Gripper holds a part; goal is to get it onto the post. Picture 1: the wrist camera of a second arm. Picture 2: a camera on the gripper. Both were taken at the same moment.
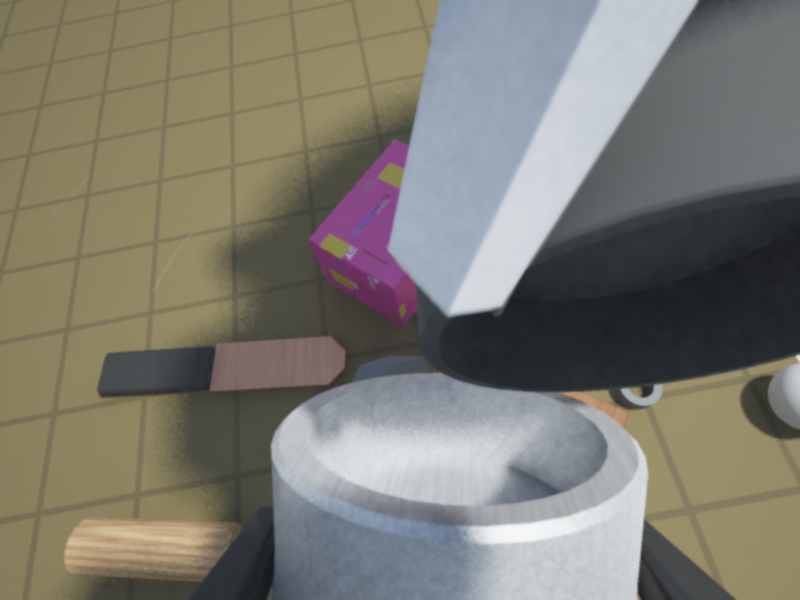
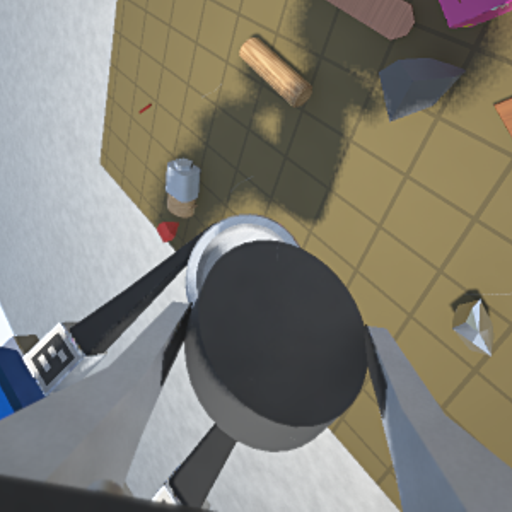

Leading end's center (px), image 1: (661,332)
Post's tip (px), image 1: (452,423)
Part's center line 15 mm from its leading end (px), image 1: (628,214)
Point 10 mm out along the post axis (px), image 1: (454,350)
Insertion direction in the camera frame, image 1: [-0.01, 0.99, 0.16]
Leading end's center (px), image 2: (266,345)
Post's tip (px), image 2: (246,275)
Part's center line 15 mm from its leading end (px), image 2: (283,320)
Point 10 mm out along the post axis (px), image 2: (244,271)
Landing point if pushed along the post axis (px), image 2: (267,343)
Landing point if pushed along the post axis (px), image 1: (649,462)
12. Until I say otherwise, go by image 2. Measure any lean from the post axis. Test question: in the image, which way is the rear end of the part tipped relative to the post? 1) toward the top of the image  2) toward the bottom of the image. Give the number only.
1
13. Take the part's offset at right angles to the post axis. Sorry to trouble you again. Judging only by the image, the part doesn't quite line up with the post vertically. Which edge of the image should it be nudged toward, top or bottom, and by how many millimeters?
Top, 22.0 mm
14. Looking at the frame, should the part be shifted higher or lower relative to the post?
Higher
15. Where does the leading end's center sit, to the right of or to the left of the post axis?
Right
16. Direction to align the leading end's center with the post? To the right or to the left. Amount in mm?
Left, 7.7 mm
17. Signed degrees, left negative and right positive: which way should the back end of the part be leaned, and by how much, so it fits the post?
-21°
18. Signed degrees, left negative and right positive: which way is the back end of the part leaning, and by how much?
+21°
